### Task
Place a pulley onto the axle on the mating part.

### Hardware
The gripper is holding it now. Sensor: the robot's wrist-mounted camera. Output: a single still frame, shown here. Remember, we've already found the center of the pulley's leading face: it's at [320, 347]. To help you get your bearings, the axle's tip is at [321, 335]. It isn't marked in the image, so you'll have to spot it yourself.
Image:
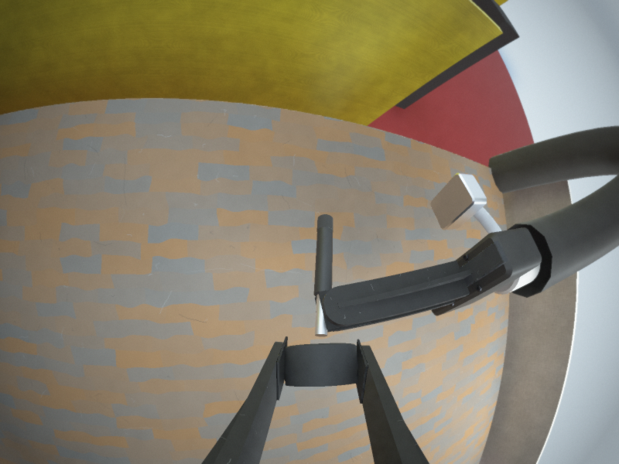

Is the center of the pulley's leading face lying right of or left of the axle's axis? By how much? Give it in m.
0.0000 m

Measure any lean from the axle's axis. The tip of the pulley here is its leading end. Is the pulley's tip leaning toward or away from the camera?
It's leaning toward the camera.

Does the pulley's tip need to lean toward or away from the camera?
It needs to lean away from the camera.

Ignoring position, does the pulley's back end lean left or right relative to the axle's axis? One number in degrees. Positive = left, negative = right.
-4.5

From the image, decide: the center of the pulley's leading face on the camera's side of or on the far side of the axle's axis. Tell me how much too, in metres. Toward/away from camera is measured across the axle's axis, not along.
Can't tell exactly from this view: somewhere between 0.0020 m to the camera's side and 0.0090 m to the far side. I'd look again from closer, or from another side.
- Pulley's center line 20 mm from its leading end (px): [321, 381]
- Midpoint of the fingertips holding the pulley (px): [321, 355]
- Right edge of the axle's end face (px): [327, 335]
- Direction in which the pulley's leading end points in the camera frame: [-0.02, -0.86, 0.51]
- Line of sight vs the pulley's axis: 84.6°

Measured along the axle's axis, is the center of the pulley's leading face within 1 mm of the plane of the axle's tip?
No
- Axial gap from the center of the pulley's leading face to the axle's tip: 0.0069 m
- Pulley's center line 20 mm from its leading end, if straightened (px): [318, 381]
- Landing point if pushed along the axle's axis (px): [321, 335]
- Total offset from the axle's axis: 0.0001 m
